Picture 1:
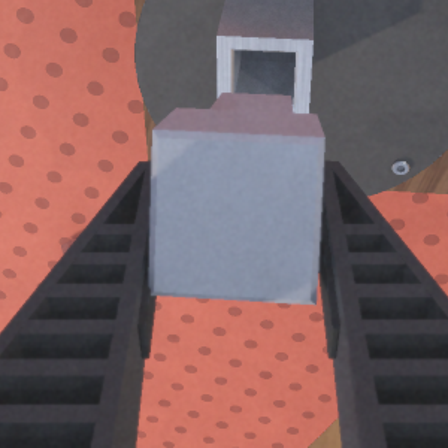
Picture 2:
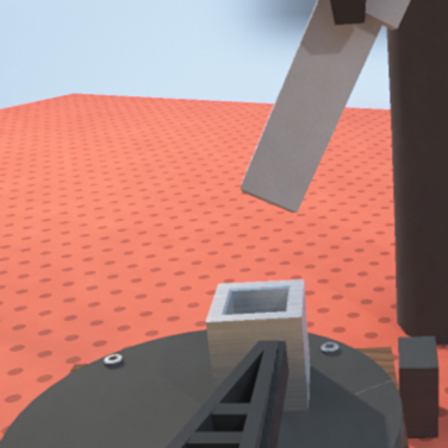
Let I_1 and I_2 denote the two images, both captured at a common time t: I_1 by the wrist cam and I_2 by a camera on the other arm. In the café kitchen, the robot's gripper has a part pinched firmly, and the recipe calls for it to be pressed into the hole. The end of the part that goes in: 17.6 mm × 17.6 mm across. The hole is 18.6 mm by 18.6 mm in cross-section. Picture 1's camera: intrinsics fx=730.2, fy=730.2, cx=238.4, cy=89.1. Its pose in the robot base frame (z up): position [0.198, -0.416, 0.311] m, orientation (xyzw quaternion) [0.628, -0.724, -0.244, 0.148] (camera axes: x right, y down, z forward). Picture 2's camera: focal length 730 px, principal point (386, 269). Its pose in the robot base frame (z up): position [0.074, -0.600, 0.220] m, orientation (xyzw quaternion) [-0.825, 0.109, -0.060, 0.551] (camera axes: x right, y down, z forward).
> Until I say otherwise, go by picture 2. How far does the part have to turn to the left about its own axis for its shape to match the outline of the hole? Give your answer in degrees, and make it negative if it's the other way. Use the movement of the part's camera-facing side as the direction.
0

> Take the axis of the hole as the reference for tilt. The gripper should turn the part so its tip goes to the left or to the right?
So the tip goes to the right.

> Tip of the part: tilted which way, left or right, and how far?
26° to the left
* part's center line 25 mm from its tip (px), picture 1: (251, 144)
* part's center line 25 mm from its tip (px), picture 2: (302, 118)
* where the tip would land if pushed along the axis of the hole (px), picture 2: (278, 298)
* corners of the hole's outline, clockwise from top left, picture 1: (233, 51), (295, 53), (293, 106), (233, 103)
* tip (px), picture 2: (269, 194)
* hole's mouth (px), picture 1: (263, 79)
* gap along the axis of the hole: 34 mm
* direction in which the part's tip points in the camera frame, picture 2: [-0.43, 0.84, 0.34]
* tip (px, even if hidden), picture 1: (255, 127)
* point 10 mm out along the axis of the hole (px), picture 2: (254, 270)
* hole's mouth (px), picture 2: (257, 299)
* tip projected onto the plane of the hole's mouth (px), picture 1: (263, 60)

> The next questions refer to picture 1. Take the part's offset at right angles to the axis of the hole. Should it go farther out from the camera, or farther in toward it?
Farther out from the camera, 6 mm.
